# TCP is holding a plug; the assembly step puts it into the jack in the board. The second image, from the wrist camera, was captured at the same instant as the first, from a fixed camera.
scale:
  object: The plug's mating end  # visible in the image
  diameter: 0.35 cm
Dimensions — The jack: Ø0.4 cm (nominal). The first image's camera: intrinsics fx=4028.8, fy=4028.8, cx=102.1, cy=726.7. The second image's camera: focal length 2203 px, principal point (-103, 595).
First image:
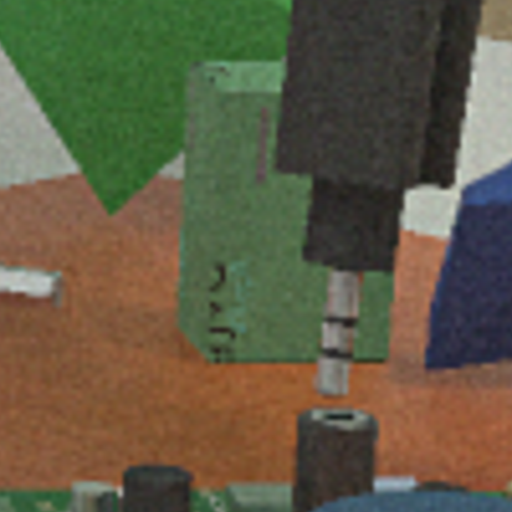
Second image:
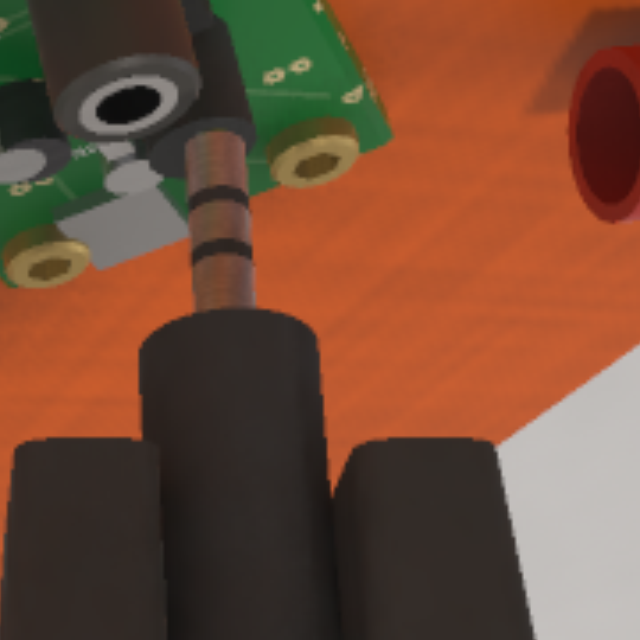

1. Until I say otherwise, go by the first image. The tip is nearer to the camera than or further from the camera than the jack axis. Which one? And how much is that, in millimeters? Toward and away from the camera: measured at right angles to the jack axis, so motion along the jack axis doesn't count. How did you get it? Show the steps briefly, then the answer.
The first image: tip at (330, 396), jack at (338, 416)
The second image: tip at (214, 140), jack at (128, 104)
Let g be the gap along the axis, d the offset away from the first image's camera, and s the offset to the right in the first image
s ≈ -1.0 mm
In the first image it looks 2.1 mm out along the axis: 0.97 g + 0.26 d = 2.1
In the second image it looks 4.3 mm across the axis (right is positive): -1.0 d - 0.02 s = 4.3
Solving: g = 3.3 mm, d = -4.3 mm
So: nearer, 4.3 mm

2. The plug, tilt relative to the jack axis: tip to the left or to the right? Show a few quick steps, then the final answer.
Tip at (330, 396)
20 mm back along its center line: (355, 209)
If it were straight, that would be at (341, 212)
The difference has a component of 13.8 px to the right
At about 9.46 px/mm, that's 13.8 / 9.46 = 1.5 mm
Its back end leans asin(1.5 / 20) = 4° that way, so its tip points to the left
So: left

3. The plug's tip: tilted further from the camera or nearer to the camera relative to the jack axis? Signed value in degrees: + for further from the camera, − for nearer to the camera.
-9

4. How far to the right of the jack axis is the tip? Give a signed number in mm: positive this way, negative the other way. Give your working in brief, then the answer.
Tip at (330, 396), jack at (338, 416)
Gap along the axis ≈ 3.3 mm
Pushed straight in, it lands at (328, 425)
Its miss has a component of 9.5 px to the left
Scale that way ≈ 9.28 px/mm
Offset = 9.5 / 9.28 = 1.0 mm
So: -1.0
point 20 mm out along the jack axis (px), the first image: (350, 234)
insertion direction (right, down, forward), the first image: [-0.04, 0.94, 0.33]
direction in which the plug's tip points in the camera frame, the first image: [-0.13, 0.98, 0.18]
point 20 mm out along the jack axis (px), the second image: (203, 407)
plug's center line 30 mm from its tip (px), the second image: (244, 616)
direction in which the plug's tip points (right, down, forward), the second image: [0.00, -0.93, 0.38]
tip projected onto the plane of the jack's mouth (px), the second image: (201, 93)

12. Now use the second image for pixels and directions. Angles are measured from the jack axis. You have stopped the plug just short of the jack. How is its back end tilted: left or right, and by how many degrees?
Left, 9°

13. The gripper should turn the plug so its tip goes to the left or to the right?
So the tip goes to the left.
